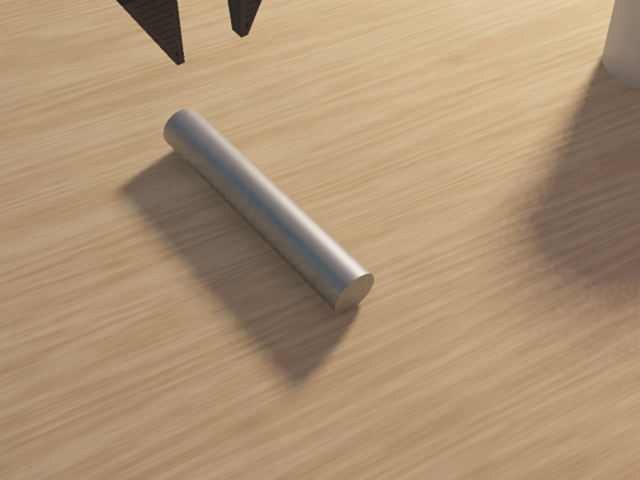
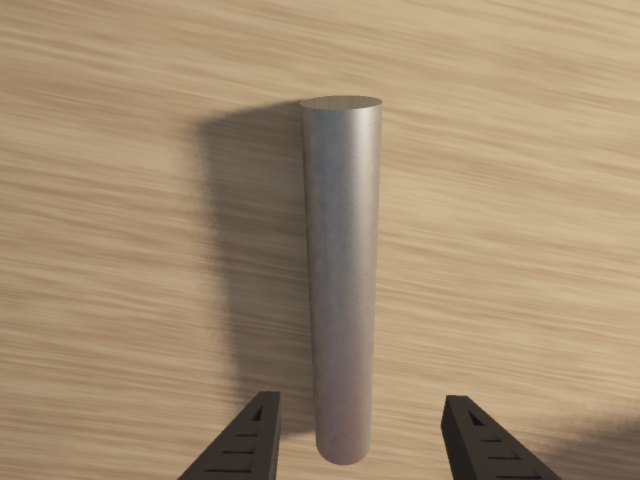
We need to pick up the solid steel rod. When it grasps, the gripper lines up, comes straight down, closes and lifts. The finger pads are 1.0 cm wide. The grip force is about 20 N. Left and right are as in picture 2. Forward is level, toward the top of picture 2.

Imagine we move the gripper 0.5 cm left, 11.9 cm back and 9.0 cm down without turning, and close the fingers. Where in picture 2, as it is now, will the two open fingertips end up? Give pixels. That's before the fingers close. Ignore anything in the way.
[296, 436] and [365, 437]

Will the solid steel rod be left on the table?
Yes
